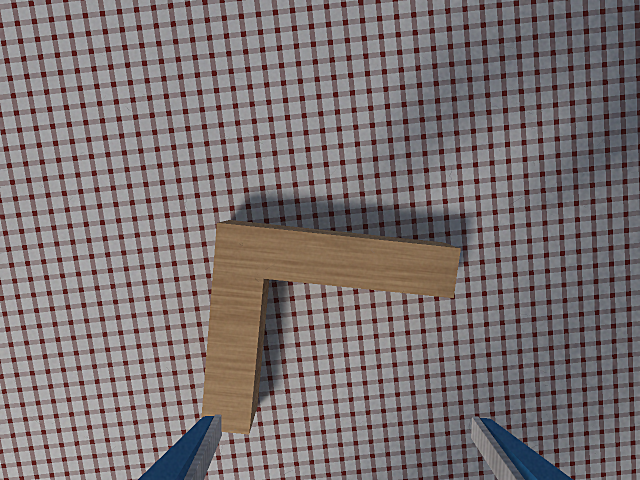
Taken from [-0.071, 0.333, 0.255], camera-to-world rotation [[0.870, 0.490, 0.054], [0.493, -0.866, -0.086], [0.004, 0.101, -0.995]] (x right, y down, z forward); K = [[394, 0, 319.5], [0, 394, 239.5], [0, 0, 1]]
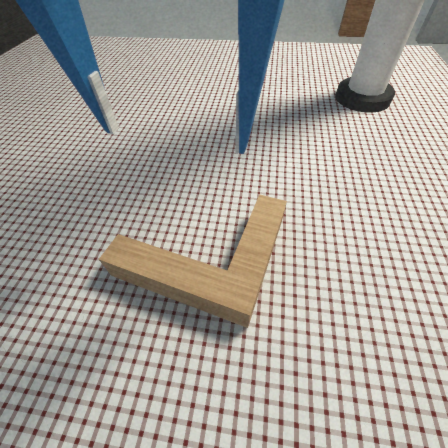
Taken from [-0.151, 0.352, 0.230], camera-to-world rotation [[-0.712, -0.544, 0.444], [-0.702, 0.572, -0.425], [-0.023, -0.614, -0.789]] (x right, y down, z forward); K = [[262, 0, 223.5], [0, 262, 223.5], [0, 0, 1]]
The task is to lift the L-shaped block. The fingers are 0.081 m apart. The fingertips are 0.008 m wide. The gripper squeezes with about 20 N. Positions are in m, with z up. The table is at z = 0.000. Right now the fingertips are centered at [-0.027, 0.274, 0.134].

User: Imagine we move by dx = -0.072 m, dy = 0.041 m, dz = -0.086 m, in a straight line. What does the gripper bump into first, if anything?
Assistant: Nothing
